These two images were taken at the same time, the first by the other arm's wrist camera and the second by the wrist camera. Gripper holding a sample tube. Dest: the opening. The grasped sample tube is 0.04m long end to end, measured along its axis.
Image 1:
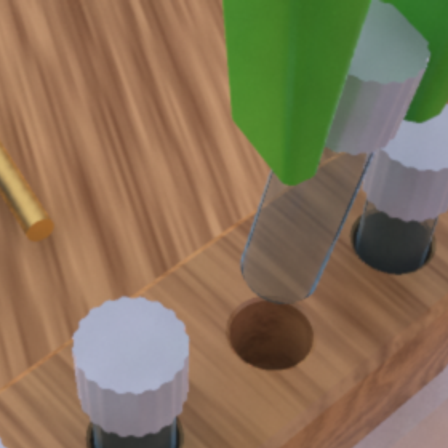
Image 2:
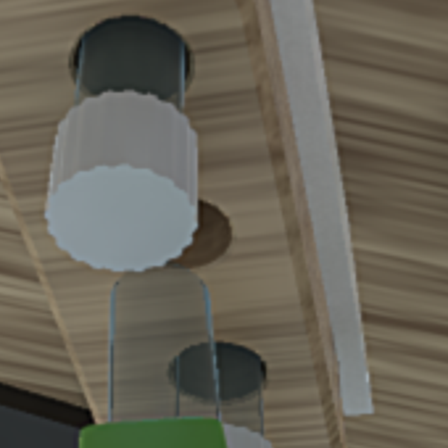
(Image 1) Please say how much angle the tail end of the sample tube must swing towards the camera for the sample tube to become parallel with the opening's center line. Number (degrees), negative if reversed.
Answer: 3.0
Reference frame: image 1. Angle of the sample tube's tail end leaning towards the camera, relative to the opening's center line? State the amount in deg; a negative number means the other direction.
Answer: -3.0
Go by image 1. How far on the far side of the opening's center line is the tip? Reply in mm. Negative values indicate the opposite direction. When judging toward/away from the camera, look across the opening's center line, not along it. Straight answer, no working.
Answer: 2.4
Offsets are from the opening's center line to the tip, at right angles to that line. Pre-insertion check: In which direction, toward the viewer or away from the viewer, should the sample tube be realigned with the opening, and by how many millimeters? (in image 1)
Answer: Toward the viewer, 2.4 mm
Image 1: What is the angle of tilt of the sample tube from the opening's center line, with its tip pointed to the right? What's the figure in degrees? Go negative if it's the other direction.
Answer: -8.2
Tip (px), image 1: x=278, y=275
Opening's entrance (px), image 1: x=271, y=332
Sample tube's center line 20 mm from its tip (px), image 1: x=317, y=172
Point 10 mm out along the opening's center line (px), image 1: x=278, y=291
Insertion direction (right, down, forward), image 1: [-0.05, 0.49, 0.87]
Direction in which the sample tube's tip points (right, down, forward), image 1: [-0.20, 0.51, 0.84]
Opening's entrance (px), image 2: x=179, y=236
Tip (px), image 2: x=159, y=296
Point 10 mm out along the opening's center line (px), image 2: x=178, y=302
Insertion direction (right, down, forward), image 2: [0.09, -0.63, 0.77]
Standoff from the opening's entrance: 10.4 mm
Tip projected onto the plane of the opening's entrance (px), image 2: x=161, y=228
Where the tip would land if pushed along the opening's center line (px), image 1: x=271, y=318
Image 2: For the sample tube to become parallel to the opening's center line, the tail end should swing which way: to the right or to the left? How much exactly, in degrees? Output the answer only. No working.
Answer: 2.8 degrees left
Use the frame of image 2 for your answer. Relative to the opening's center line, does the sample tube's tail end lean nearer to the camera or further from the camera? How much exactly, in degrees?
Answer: 8.3 degrees nearer
